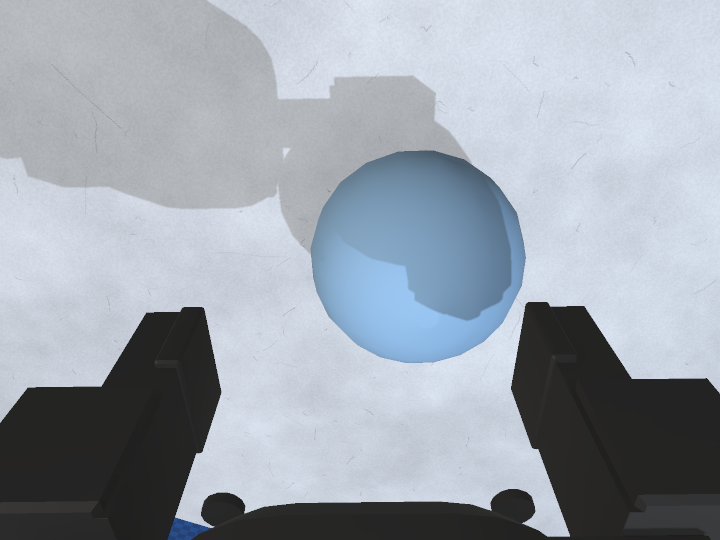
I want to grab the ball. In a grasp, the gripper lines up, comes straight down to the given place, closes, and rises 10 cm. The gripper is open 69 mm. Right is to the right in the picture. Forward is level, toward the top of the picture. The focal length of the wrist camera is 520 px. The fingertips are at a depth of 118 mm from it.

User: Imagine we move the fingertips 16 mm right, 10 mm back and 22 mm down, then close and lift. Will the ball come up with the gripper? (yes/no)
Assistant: no
